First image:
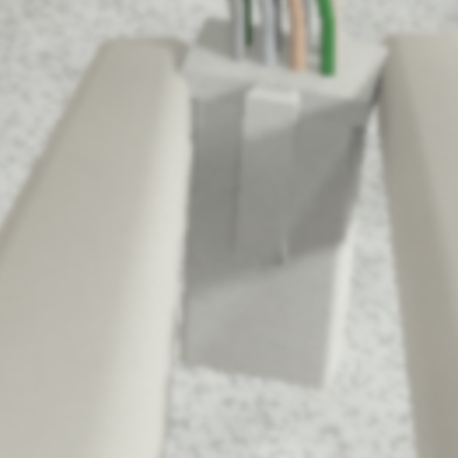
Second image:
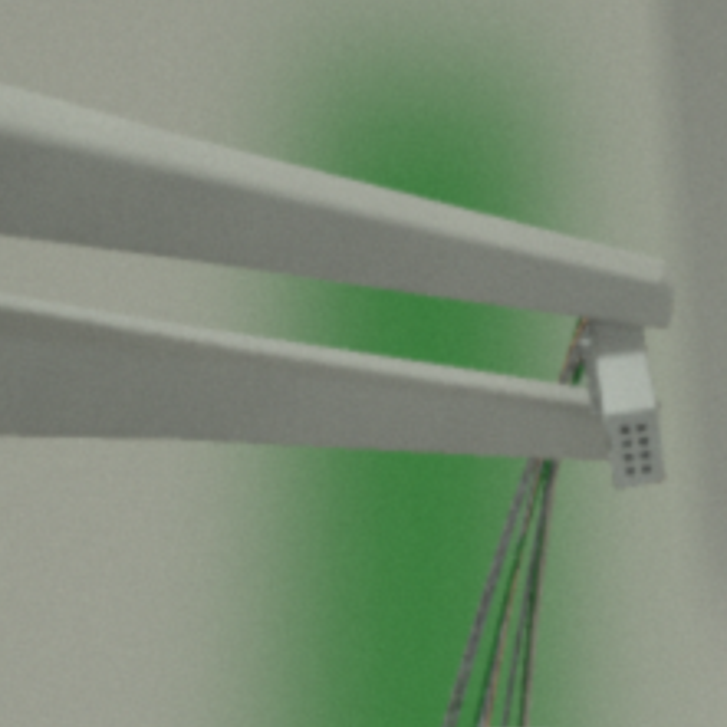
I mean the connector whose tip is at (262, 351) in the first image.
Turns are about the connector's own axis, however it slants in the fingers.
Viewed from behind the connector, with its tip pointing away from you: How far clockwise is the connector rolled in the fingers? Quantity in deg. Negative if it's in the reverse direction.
+12.4
